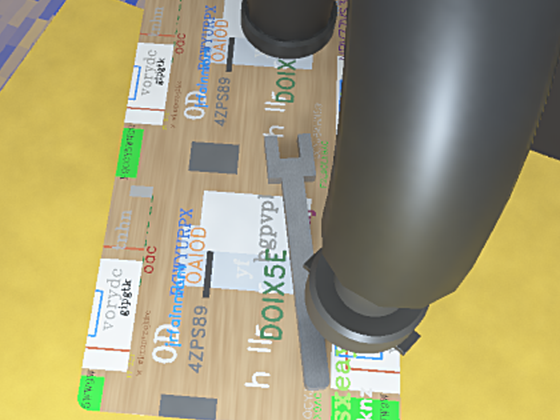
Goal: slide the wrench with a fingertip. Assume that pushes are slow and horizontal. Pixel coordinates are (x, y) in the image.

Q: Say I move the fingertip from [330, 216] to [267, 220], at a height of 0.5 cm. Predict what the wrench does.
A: It slides, and turns counterclockwise by about 20° (seen from above).
